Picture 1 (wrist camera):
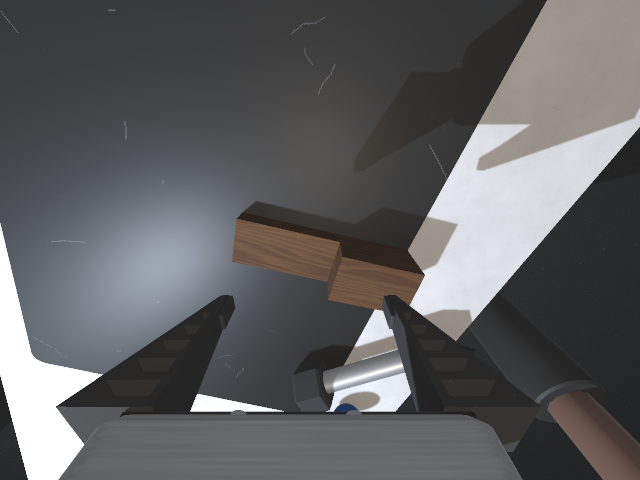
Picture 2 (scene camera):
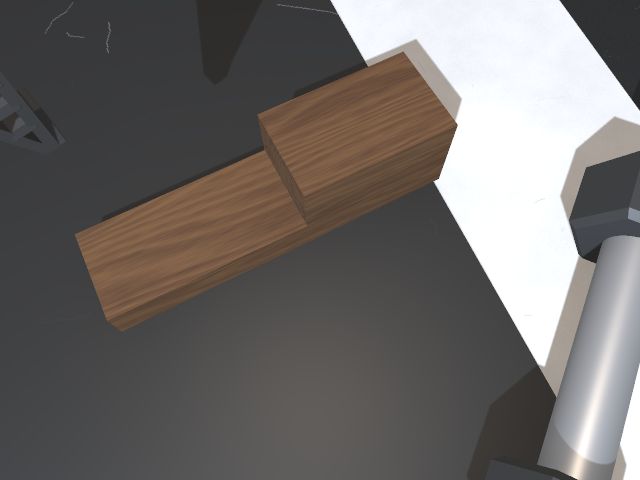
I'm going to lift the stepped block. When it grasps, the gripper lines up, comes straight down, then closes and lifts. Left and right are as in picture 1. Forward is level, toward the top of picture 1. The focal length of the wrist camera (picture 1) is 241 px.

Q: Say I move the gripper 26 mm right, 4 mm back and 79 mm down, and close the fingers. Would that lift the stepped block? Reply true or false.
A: false
